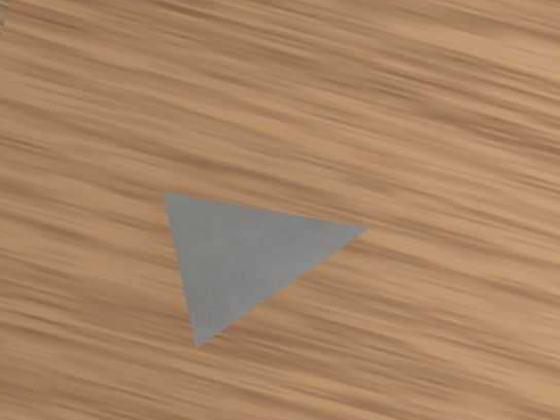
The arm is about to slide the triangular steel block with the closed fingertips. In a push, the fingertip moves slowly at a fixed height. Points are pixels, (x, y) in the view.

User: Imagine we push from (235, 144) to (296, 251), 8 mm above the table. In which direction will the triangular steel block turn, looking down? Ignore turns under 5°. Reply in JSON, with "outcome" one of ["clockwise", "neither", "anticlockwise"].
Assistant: {"outcome": "clockwise"}
